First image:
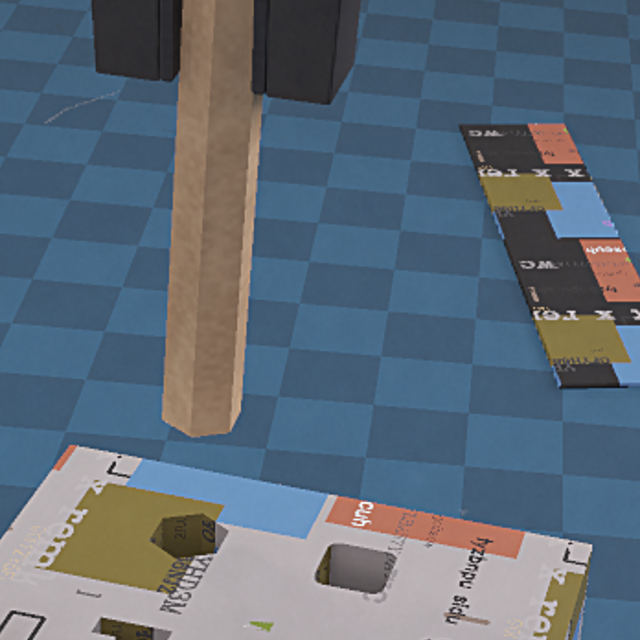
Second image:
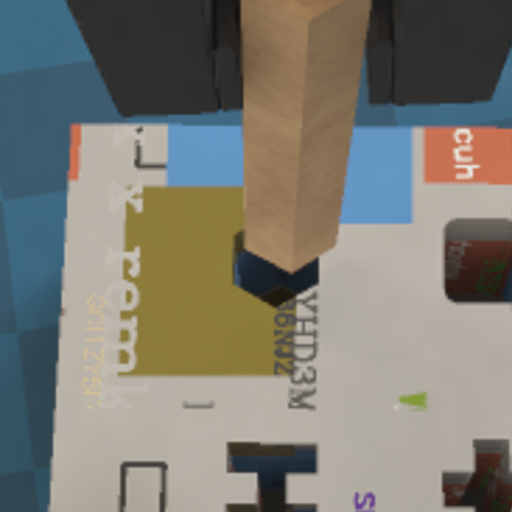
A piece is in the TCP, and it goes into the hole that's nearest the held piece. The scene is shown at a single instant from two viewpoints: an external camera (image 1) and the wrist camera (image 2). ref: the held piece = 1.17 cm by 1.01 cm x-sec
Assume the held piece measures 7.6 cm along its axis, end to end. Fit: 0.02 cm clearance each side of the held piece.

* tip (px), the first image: (201, 418)
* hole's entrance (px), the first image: (189, 535)
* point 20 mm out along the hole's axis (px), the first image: (192, 425)
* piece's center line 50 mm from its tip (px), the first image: (220, 110)
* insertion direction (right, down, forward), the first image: [-0.11, 0.89, 0.45]
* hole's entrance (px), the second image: (275, 259)
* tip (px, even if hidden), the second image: (289, 223)
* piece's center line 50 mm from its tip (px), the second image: (299, 66)
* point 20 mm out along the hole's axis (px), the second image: (272, 213)
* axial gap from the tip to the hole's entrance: 22.8 mm
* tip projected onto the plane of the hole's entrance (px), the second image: (291, 275)
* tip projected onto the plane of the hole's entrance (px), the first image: (197, 545)

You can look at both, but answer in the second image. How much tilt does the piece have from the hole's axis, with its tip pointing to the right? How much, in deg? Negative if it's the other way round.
-2

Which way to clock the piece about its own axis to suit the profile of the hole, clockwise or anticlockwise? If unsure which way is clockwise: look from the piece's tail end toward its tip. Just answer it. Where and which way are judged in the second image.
clockwise

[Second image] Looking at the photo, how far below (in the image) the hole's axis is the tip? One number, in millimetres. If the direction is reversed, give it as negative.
+2.0

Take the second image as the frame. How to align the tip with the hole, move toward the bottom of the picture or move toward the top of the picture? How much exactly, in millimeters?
up, 2.0 mm

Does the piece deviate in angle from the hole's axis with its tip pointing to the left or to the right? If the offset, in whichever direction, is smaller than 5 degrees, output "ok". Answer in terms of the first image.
ok

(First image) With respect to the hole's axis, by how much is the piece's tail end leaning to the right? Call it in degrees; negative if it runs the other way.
+1
